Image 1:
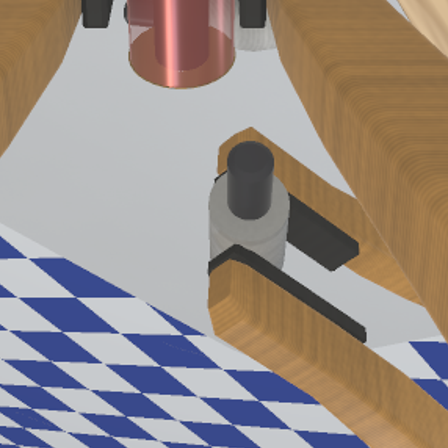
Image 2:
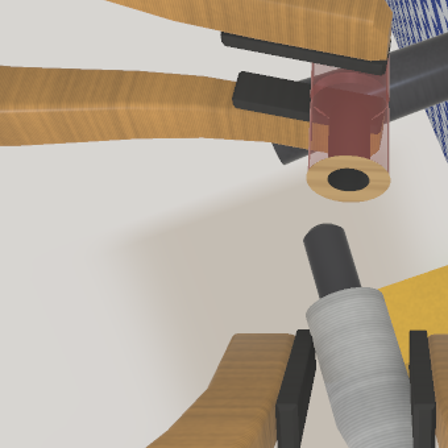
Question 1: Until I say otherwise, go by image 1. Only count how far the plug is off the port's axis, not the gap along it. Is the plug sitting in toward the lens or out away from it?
in

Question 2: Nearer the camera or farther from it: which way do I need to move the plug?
Farther from it.

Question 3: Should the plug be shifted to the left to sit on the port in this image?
Yes

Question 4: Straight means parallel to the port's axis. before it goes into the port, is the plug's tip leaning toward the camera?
yes
